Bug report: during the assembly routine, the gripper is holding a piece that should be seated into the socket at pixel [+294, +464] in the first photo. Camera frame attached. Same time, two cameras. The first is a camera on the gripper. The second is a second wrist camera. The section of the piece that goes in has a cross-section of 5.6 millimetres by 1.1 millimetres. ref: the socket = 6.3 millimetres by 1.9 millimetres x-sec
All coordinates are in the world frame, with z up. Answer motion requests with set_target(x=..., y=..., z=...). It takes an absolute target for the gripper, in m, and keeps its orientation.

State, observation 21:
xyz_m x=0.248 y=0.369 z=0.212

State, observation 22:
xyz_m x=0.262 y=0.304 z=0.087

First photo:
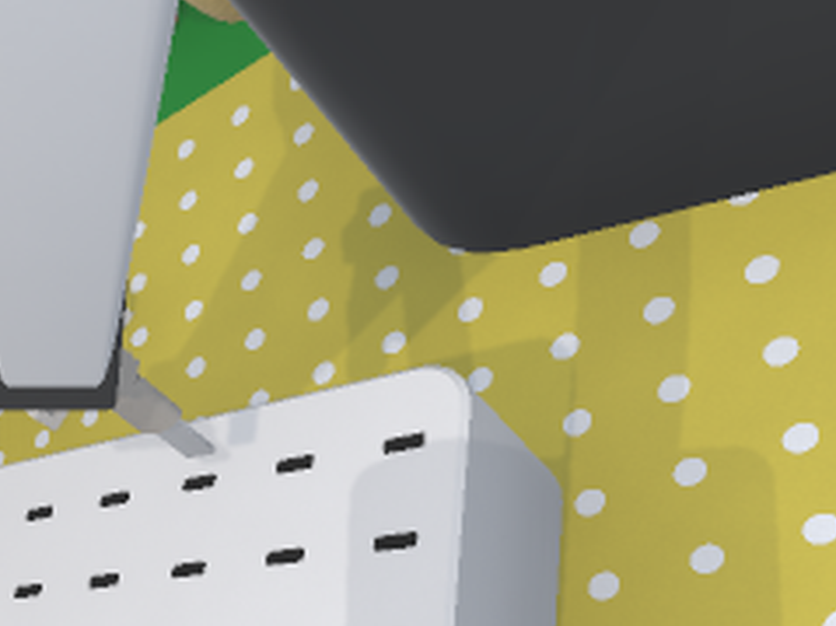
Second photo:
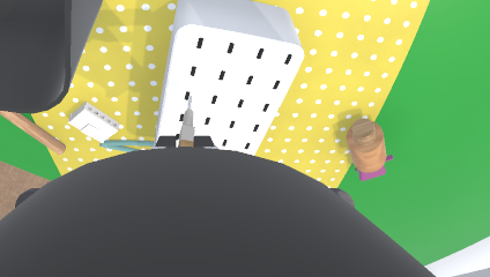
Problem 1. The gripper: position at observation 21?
x=0.248 y=0.369 z=0.212
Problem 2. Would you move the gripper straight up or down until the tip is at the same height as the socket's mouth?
set_target(x=0.262, y=0.304, z=0.077)
